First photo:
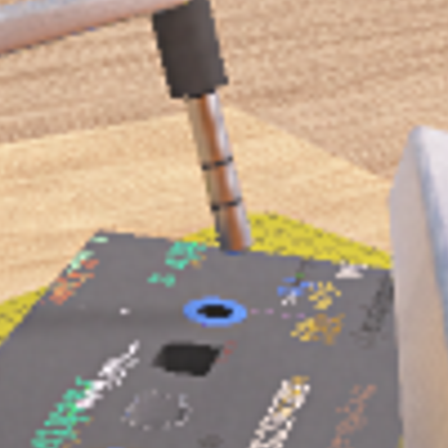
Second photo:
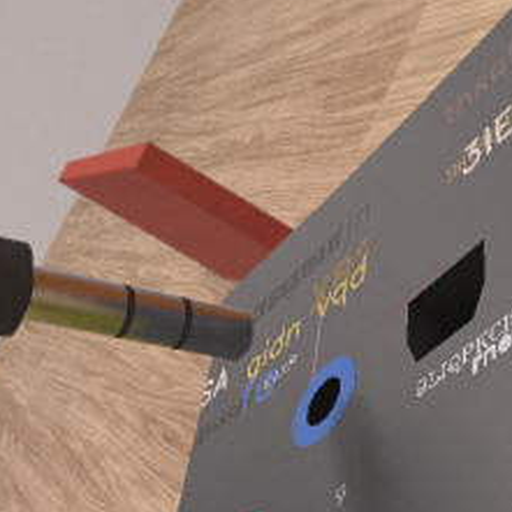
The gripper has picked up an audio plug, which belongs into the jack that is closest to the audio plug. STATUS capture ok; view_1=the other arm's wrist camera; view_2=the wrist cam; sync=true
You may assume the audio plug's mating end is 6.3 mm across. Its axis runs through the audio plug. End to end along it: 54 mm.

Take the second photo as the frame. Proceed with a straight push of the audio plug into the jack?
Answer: No. Tilt the audio plug's back end 16° up in the image and 9° farther from the camera, pivoting on its tip. Shift the audio plug 2 mm down in the image and 3 mm closer to the camera. Then guide it straight in.
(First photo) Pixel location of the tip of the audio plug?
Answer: (238, 251)
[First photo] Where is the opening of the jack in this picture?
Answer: (215, 311)
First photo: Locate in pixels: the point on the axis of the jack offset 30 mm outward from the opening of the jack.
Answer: (221, 157)
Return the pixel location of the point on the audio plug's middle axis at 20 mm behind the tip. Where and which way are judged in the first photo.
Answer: (212, 145)
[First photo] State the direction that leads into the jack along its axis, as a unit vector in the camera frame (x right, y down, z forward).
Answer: [-0.06, 0.82, 0.57]
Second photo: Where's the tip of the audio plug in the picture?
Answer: (244, 336)
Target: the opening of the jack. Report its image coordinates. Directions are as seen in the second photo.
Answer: (323, 401)
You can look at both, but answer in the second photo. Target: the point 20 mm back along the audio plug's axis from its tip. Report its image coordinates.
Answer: (96, 306)
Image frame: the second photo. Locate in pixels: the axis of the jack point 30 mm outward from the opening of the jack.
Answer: (120, 283)
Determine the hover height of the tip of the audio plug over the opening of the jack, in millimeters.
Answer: 12
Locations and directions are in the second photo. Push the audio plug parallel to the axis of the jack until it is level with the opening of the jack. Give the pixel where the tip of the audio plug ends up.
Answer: (321, 382)
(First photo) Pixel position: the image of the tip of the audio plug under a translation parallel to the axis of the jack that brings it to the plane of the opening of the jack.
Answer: (235, 312)
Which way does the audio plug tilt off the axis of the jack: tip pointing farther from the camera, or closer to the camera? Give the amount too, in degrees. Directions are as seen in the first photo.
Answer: 9° closer
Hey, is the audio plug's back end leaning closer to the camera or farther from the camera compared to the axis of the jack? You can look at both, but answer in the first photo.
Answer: Farther
